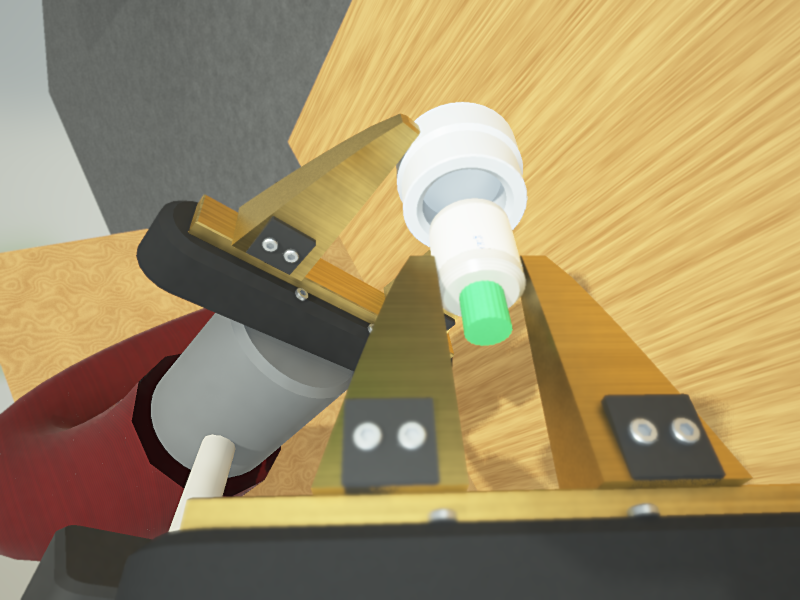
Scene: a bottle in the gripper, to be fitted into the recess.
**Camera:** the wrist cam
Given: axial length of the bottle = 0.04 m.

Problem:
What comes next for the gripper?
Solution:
It's lined up and straight, so push it straight in.
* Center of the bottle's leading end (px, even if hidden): (468, 226)
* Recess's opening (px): (465, 208)
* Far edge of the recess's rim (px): (470, 239)
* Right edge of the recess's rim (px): (507, 199)
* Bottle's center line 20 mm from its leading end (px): (477, 274)
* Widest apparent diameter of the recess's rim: 86 px
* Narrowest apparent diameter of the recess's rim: 65 px
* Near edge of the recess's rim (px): (458, 174)
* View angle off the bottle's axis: 42 degrees
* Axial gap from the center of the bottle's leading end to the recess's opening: 8.2 mm
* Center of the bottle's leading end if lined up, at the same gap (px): (468, 226)
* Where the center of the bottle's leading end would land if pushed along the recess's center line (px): (465, 208)
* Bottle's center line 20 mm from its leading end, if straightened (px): (477, 274)
